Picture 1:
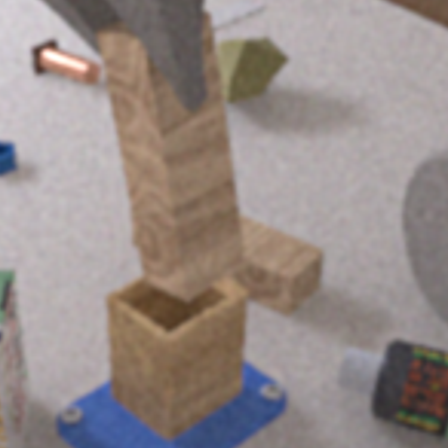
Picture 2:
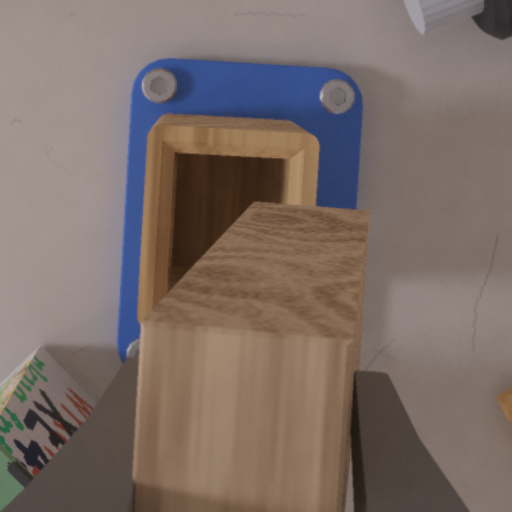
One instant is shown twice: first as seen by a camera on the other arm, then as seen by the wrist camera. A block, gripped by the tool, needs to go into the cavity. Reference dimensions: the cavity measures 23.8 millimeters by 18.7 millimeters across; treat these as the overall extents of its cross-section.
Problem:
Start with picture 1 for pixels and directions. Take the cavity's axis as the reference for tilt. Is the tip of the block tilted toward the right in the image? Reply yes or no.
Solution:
yes

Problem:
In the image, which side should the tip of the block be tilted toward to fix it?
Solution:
Left

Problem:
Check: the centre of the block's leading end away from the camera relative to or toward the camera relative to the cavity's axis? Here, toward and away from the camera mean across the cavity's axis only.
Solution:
toward

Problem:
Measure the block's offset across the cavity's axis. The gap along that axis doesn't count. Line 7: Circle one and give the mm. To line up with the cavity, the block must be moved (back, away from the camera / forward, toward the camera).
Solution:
Back, away from the camera, 11.1 mm

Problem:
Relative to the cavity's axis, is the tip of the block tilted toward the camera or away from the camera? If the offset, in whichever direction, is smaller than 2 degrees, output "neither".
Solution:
toward

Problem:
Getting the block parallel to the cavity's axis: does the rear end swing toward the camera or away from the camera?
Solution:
toward

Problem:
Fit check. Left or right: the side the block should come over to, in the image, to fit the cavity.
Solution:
Left

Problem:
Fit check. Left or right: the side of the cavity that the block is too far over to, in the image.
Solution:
Right
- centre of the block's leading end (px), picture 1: (195, 274)
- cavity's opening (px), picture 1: (177, 294)
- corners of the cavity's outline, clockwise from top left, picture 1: (124, 297), (184, 263), (229, 291), (169, 328)
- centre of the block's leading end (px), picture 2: (307, 280)
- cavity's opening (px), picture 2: (228, 230)
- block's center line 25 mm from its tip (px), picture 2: (291, 323)
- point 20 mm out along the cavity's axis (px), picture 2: (232, 253)
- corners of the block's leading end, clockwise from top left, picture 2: (254, 201), (370, 210), (360, 360), (245, 349)
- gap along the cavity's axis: 15.8 mm
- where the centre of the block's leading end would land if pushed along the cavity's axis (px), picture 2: (297, 260)
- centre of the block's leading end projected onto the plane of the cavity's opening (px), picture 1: (194, 319)

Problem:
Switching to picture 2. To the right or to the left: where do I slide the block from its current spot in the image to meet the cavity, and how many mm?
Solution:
To the left, 11.1 mm

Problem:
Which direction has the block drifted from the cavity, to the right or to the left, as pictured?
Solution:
It has drifted to the right.

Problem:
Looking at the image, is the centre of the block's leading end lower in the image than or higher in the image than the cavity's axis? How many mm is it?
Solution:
lower, 4.9 mm

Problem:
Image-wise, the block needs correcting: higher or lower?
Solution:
Higher
